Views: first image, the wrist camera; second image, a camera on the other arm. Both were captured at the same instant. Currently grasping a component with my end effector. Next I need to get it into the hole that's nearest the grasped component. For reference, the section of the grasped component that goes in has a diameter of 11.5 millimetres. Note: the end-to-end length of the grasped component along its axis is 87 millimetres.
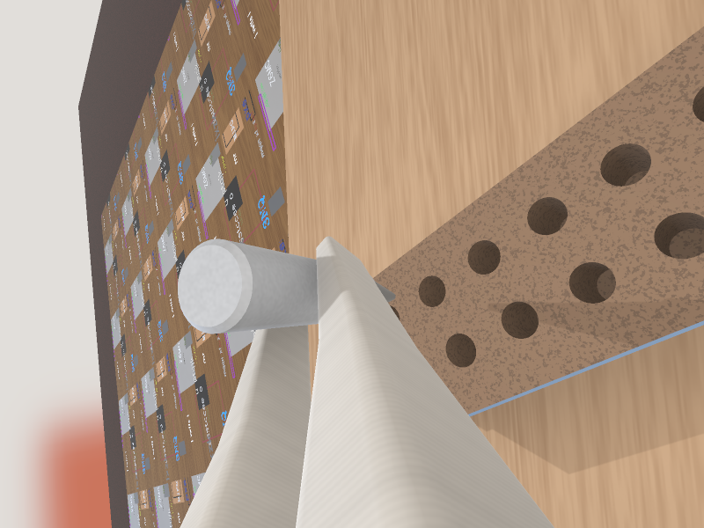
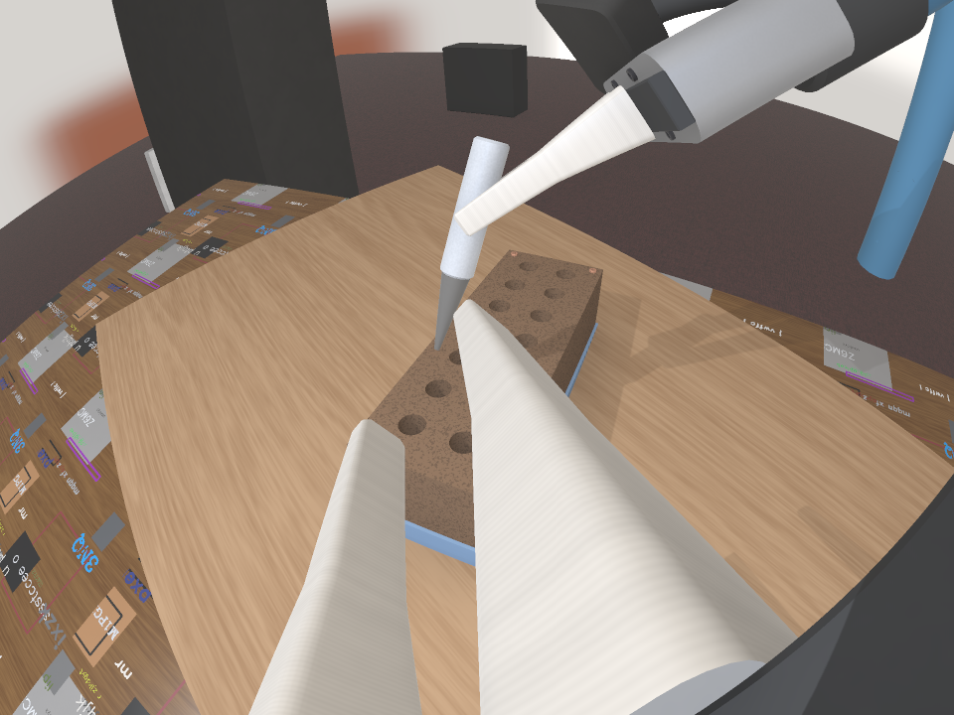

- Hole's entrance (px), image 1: [431, 291]
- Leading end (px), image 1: [392, 296]
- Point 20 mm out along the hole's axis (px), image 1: [400, 290]
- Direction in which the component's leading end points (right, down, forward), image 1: [0.39, 0.09, 0.92]
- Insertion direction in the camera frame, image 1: [0.69, 0.06, 0.72]
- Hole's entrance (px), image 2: [438, 388]
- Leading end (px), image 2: [436, 349]
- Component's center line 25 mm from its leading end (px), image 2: [451, 293]
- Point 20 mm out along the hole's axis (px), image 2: [435, 353]
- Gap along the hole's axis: 24 mm
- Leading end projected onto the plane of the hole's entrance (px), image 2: [440, 391]
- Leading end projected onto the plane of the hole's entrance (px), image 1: [431, 296]
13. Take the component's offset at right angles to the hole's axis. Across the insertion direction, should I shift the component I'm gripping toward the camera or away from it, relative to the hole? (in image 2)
I should shift it away from the camera.
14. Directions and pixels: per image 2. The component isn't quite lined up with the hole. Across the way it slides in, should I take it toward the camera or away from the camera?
away
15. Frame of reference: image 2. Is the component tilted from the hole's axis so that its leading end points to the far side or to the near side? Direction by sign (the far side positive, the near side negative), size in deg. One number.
-12
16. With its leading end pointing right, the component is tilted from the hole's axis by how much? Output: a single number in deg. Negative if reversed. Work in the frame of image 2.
-17
